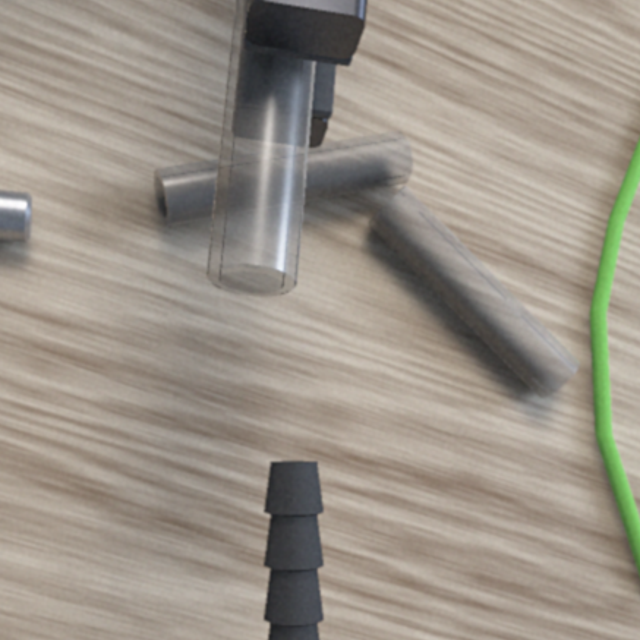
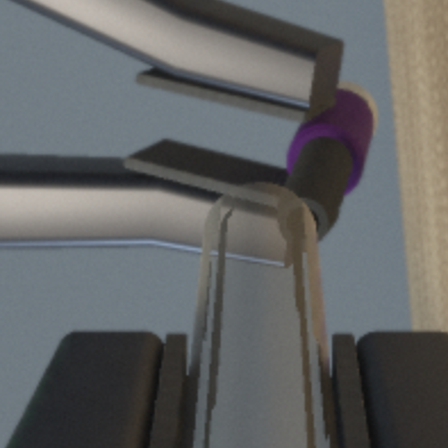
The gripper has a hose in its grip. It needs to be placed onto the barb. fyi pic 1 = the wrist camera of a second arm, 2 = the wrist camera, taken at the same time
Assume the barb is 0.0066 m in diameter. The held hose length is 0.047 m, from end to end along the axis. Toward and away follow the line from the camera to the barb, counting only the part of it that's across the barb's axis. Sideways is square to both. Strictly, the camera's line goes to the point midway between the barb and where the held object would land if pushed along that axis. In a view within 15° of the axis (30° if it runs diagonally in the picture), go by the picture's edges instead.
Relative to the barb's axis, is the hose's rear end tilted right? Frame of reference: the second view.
Yes
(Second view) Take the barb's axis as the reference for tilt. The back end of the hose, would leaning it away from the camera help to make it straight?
No
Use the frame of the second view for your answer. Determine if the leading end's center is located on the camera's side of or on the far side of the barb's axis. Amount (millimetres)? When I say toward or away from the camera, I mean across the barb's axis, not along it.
Camera's side, 4.0 mm
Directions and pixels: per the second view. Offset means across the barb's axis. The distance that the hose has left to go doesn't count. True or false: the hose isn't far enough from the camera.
True
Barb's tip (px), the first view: (293, 461)
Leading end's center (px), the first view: (251, 282)
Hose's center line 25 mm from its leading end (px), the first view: (271, 74)
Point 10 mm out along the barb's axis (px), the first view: (294, 370)
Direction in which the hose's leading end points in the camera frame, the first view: [-0.08, 0.98, -0.20]
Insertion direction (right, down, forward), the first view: [0.00, 1.00, -0.04]
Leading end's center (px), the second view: (259, 234)
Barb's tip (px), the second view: (302, 222)
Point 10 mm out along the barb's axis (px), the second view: (291, 255)
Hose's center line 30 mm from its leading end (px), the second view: (259, 427)
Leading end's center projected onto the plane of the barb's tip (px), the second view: (287, 174)
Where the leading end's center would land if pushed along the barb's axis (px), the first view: (250, 462)
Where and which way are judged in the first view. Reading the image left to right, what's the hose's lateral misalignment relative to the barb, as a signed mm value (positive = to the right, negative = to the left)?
-4.7 mm
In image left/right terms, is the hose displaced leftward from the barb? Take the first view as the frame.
Yes
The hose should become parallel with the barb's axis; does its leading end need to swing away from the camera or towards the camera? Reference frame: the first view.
Away
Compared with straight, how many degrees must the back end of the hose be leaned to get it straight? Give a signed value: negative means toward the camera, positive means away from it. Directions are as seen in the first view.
-9°
